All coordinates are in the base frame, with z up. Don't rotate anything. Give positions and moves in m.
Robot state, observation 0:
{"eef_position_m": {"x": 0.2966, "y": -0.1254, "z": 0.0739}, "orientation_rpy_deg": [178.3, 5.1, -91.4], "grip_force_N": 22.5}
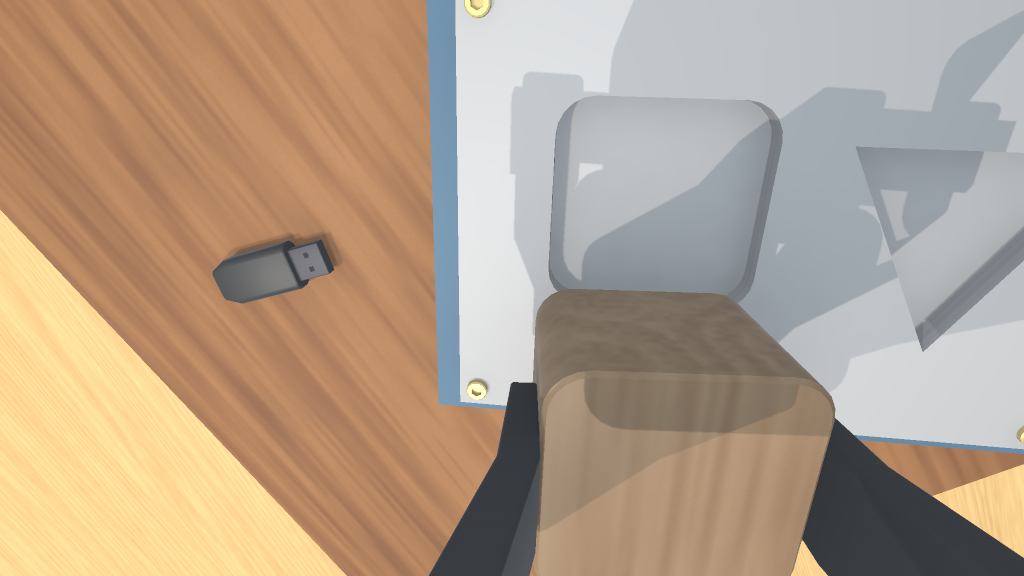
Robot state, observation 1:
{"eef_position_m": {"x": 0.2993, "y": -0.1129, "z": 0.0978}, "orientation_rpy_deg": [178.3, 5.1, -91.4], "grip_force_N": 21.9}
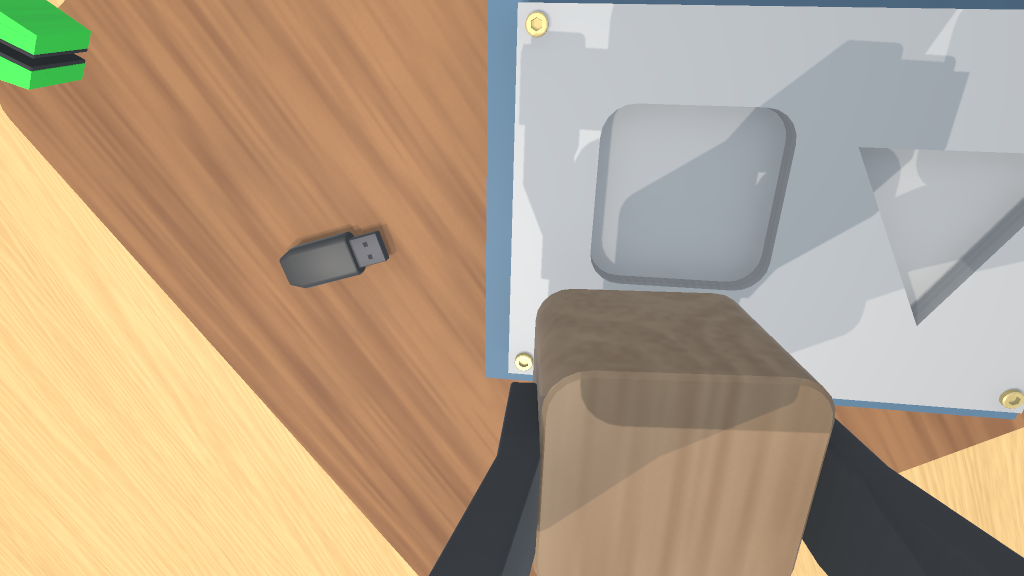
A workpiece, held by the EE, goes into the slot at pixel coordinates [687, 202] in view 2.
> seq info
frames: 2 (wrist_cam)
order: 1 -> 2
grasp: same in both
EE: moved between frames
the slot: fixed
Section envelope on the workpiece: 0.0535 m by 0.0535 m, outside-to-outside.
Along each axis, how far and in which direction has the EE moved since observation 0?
{"x": 0.0027, "y": 0.0125, "z": 0.0239}
